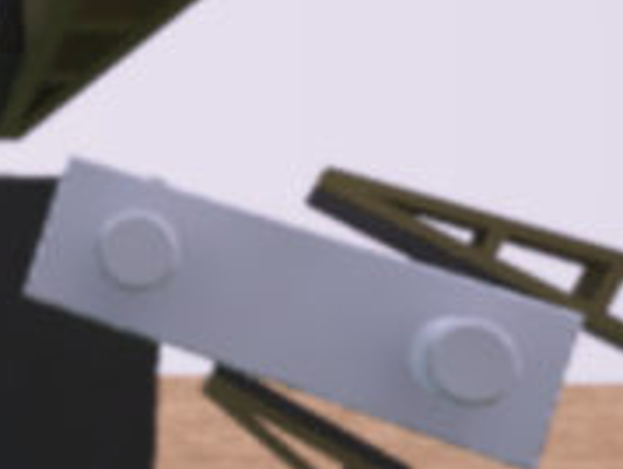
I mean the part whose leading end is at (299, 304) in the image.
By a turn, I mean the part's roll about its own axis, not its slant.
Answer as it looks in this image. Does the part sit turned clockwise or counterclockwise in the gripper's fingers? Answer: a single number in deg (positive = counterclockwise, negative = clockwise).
11

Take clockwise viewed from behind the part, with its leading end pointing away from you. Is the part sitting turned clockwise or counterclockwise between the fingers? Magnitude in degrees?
Clockwise, 11°

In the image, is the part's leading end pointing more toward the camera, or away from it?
Toward

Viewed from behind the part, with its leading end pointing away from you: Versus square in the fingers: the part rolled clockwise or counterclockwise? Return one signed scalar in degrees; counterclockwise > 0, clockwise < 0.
-11
